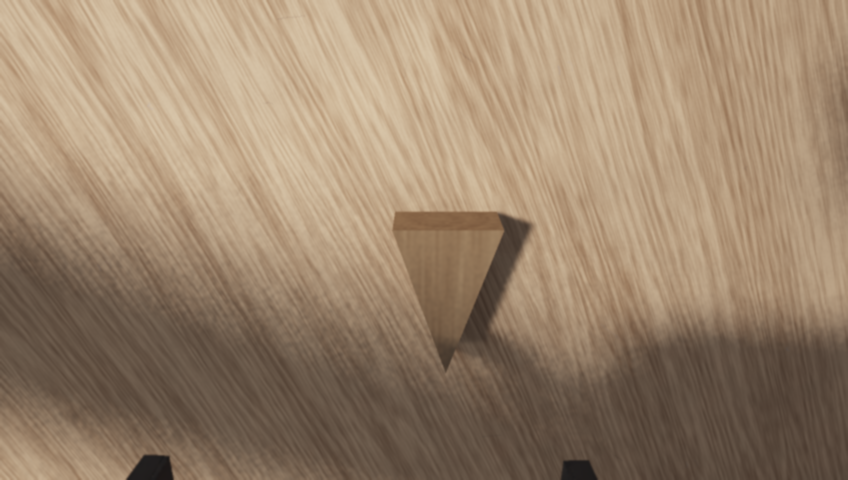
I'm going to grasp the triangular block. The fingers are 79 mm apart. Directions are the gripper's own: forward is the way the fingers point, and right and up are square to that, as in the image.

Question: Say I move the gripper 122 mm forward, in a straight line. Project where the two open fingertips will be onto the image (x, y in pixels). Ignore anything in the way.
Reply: (298, 246) and (491, 249)

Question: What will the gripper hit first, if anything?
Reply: The table

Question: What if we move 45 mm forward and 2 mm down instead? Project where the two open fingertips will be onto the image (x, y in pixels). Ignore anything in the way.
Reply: (241, 356) and (523, 360)

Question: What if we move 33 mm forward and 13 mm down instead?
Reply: (232, 417) and (527, 421)

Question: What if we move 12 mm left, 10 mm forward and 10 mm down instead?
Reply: (145, 471) and (491, 476)
